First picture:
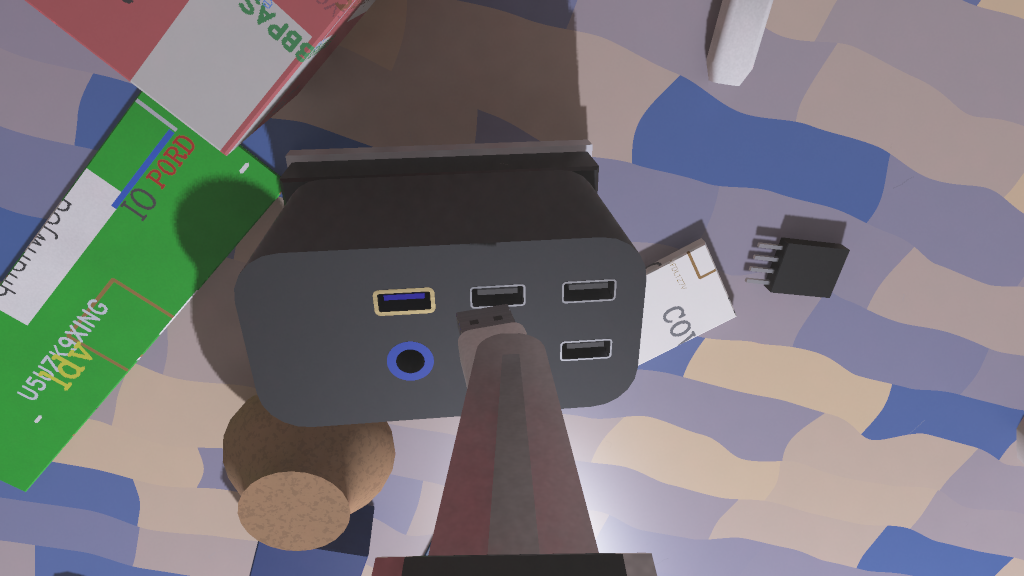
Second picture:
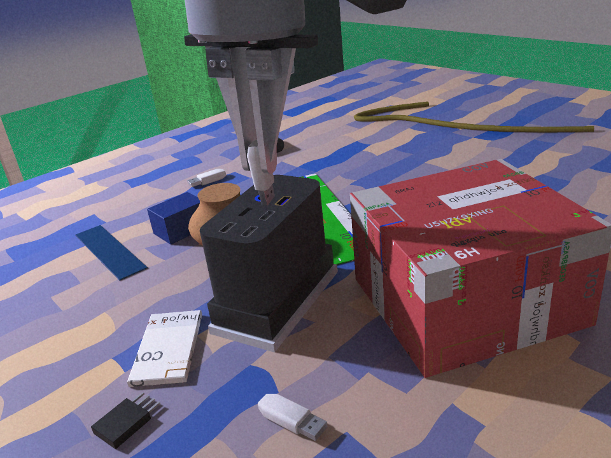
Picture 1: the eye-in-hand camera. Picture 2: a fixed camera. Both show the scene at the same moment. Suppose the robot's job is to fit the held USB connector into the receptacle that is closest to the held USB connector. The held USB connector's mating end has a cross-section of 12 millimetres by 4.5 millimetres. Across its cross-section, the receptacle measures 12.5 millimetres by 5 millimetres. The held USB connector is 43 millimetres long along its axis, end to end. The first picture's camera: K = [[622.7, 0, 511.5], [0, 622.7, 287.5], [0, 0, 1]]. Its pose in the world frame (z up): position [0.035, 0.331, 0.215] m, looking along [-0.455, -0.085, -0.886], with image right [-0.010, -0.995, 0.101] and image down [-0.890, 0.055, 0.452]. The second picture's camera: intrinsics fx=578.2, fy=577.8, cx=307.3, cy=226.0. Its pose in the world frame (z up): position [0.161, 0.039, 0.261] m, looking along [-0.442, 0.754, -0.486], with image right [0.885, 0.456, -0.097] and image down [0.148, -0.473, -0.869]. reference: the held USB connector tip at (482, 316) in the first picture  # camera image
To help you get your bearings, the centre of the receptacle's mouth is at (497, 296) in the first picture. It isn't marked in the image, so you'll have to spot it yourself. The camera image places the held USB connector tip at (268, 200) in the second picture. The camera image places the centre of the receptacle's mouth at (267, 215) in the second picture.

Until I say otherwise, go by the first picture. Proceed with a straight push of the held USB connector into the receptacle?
Not yet. Tilt the held USB connector's tail end 6 degrees left, pivoting on its tip. Roll it 4 degrees clockwise, as seen from its tail end. Move the held USB connector 4 mm right. Then slide it straight in.
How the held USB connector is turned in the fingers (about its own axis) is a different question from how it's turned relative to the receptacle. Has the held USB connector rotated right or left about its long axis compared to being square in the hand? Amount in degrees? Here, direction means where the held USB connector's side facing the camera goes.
4 degrees left
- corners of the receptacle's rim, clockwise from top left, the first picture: (471, 288), (523, 285), (523, 304), (472, 307)
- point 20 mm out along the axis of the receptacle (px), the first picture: (505, 340)
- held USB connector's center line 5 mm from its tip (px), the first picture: (486, 327)
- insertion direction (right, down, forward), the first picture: [-0.10, -0.45, 0.89]
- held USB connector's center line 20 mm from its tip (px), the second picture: (262, 174)
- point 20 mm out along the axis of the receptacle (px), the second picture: (263, 188)
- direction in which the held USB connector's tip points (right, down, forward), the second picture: [0.15, 0.81, 0.56]
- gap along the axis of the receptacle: 9 mm
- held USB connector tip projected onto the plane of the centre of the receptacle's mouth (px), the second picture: (270, 212)
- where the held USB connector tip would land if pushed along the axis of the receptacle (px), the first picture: (480, 297)
